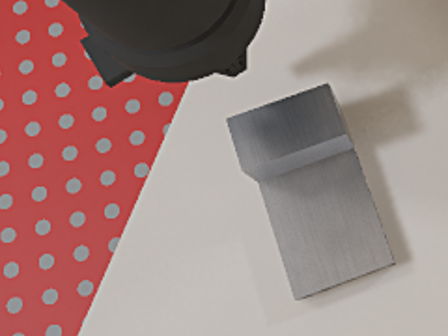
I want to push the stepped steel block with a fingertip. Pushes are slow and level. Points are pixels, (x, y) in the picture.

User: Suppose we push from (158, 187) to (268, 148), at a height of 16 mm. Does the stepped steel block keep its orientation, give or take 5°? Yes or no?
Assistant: No

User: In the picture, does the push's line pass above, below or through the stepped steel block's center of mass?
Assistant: Above it

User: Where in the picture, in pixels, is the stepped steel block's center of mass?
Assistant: (307, 170)

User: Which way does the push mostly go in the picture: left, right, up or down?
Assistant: right
